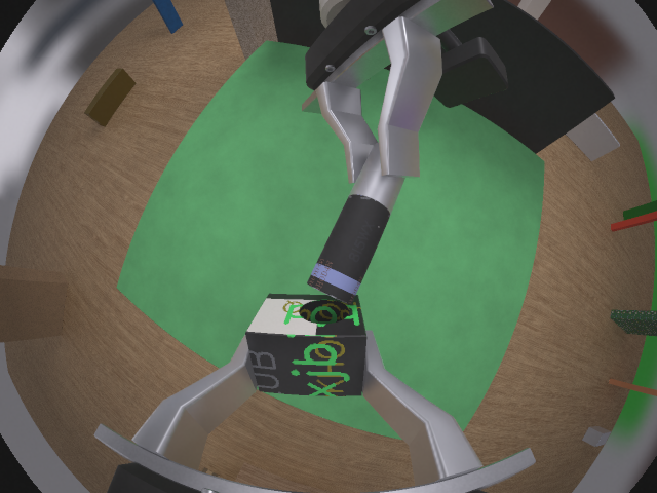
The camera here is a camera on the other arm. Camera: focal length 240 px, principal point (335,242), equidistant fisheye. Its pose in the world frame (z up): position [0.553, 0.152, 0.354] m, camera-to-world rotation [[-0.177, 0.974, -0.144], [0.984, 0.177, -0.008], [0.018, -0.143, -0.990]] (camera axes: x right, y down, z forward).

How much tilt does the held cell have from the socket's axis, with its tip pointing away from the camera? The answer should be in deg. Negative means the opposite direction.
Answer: -23.0

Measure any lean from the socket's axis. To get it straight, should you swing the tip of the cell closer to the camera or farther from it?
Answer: farther

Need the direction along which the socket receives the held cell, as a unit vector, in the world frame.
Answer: [0.92, 0.17, -0.36]

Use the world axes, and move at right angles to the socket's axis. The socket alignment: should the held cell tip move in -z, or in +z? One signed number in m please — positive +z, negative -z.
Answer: 0.0010

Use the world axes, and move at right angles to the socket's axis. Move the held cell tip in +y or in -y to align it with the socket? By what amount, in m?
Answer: 0.0017 m -y

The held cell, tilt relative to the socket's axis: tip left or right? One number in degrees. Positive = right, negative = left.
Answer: -25.9

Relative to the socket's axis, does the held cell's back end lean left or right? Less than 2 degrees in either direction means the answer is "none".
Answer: Right

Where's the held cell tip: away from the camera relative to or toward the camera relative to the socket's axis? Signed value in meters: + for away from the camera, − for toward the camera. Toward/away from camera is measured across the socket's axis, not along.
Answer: 0.0011

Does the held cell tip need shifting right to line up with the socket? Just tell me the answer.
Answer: No
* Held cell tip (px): (328,294)
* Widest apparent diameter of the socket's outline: 50 px
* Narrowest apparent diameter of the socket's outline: 24 px
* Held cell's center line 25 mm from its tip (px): (356,234)
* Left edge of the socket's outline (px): (299,310)
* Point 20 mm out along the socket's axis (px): (323,259)
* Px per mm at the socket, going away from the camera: 1.3
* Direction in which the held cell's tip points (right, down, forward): [-0.42, 0.89, -0.18]
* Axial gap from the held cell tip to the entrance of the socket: 0.0062 m
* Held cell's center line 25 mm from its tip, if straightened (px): (328,227)
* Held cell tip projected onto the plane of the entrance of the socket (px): (328,309)
